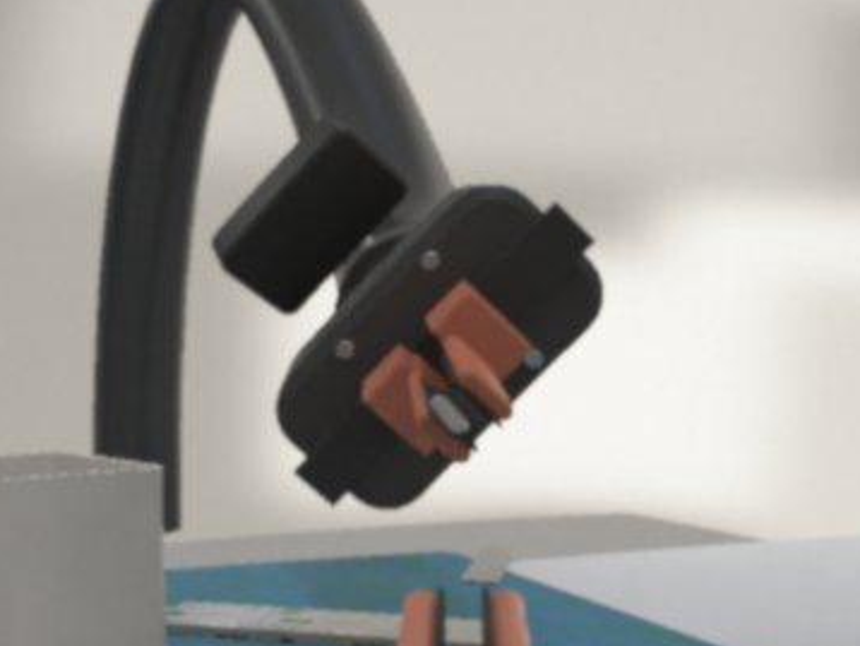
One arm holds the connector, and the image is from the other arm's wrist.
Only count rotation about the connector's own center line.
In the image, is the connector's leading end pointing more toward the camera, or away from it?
toward
